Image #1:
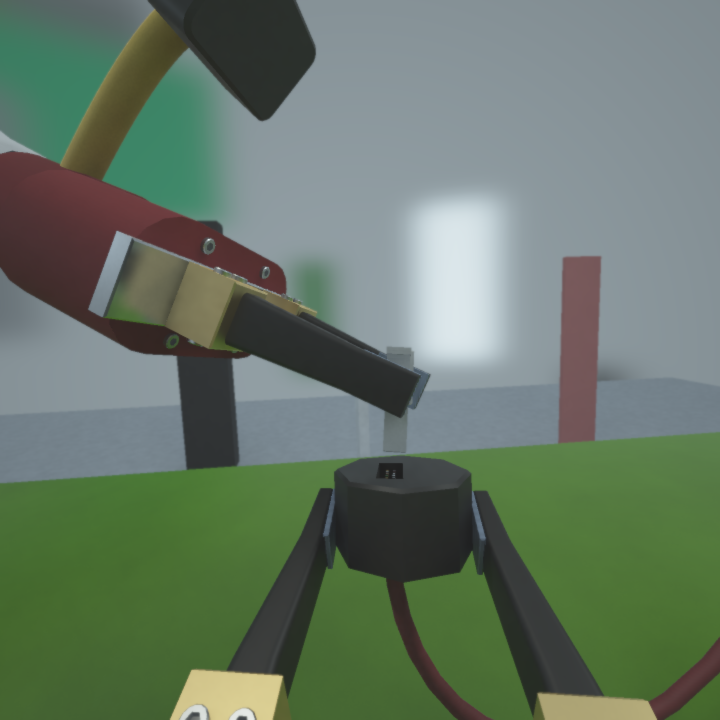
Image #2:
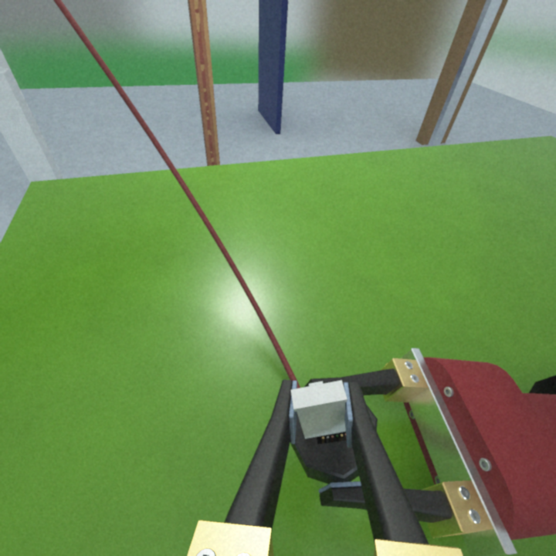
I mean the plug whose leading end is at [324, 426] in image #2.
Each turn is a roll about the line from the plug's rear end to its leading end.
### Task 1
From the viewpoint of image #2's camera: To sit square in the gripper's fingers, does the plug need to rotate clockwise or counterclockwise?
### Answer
clockwise
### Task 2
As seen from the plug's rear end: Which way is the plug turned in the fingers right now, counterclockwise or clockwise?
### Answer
counterclockwise
